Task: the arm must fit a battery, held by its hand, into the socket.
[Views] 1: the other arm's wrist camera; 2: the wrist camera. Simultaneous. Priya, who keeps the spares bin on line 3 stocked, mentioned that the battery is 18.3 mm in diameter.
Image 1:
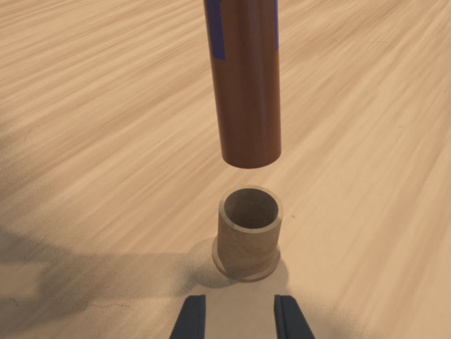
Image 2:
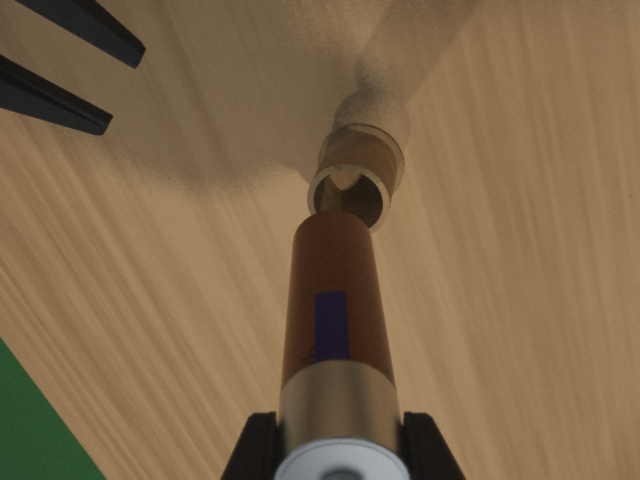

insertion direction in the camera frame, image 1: [-0.04, 0.73, 0.68]
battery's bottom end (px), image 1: (251, 152)

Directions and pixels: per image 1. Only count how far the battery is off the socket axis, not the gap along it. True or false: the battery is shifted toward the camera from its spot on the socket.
True
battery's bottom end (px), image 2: (332, 244)
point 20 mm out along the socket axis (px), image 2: (335, 240)
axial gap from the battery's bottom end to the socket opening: 25.8 mm
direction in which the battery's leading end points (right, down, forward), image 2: [0.00, -0.49, 0.87]
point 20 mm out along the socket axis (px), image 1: (256, 165)

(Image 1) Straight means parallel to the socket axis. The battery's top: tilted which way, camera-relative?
Away from the camera.

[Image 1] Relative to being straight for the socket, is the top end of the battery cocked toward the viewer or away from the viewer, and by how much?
Away from the viewer, 7°
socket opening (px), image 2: (347, 202)
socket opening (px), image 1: (251, 207)

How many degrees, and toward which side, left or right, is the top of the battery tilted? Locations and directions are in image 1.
9 degrees, left

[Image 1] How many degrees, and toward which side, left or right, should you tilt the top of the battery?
9 degrees, right
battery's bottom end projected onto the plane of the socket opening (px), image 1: (245, 209)
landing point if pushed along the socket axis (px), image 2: (349, 195)
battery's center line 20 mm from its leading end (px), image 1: (247, 92)
